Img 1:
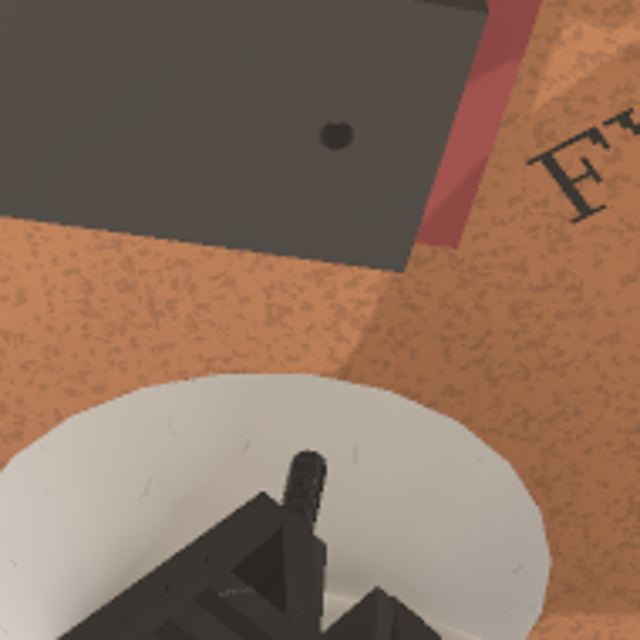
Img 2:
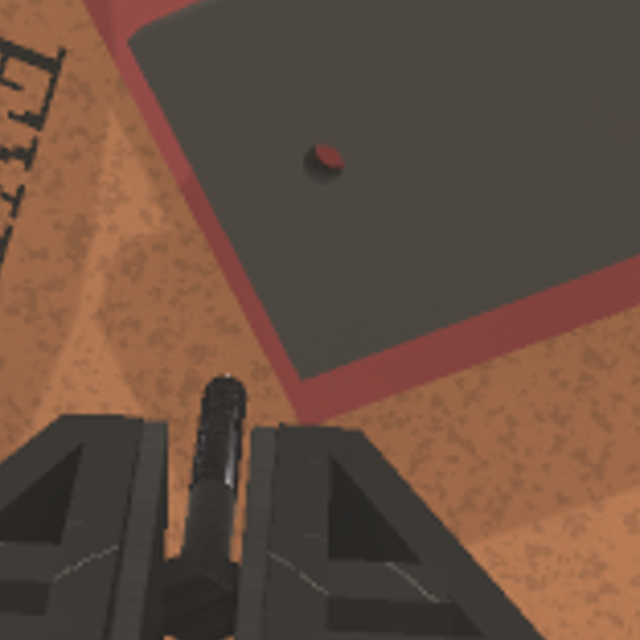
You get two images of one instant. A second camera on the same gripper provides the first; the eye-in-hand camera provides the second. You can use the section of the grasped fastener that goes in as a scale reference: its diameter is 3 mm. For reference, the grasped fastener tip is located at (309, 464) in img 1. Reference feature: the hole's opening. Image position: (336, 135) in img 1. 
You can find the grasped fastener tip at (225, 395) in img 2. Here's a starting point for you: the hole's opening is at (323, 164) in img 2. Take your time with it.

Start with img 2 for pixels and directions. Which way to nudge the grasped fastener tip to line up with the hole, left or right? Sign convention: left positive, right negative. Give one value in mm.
5

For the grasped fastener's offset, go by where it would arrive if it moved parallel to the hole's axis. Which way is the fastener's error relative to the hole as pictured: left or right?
Right

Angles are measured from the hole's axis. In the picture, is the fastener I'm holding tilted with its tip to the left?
Yes

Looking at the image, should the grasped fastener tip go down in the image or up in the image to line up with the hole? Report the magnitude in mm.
1 mm down

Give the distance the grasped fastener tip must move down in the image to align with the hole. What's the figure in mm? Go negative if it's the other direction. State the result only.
1
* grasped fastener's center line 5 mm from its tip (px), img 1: (299, 505)
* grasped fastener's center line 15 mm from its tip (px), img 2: (211, 505)
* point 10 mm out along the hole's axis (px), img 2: (292, 208)
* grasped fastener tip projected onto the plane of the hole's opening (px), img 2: (377, 158)
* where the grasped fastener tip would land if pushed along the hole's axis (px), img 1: (293, 118)
